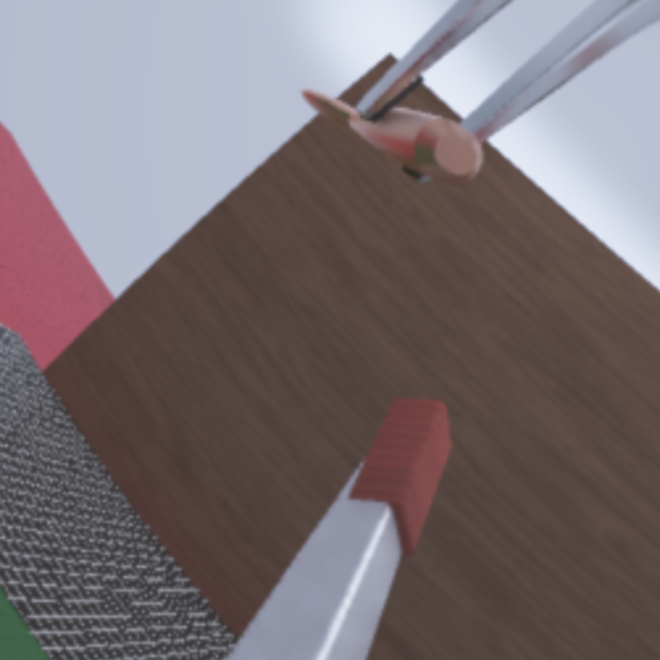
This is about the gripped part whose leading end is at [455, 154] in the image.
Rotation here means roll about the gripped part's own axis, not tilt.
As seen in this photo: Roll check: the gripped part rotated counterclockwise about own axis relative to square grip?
Yes
